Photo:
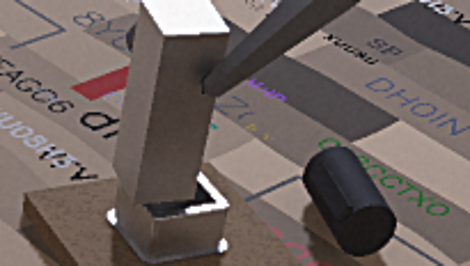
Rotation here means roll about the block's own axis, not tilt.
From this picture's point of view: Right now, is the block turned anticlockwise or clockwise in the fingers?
Clockwise

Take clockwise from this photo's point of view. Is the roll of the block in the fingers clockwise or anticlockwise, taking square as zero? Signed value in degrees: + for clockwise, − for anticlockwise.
28

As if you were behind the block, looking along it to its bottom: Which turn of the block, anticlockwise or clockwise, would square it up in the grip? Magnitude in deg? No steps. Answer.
Anticlockwise, 28°

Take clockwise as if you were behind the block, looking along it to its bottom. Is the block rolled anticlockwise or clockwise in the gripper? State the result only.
Clockwise
